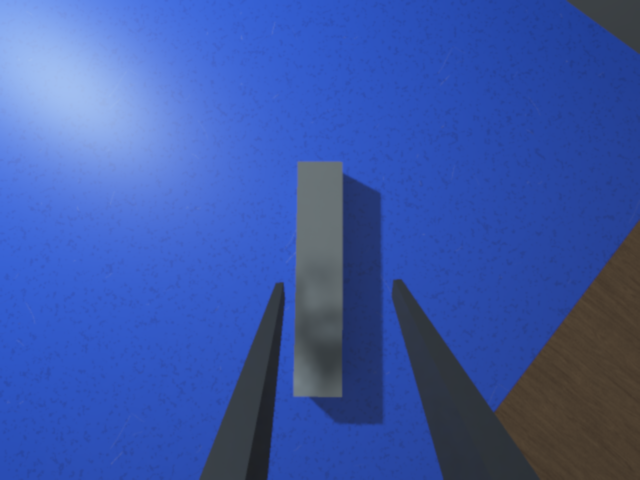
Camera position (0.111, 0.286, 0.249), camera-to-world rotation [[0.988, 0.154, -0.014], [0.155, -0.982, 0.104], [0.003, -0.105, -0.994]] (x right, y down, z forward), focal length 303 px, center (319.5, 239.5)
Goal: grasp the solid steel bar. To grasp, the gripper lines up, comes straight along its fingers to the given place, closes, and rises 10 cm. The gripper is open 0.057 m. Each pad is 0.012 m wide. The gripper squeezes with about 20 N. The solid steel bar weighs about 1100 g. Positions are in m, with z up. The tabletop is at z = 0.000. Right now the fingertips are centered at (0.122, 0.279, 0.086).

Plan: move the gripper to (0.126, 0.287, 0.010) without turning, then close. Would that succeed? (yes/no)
no
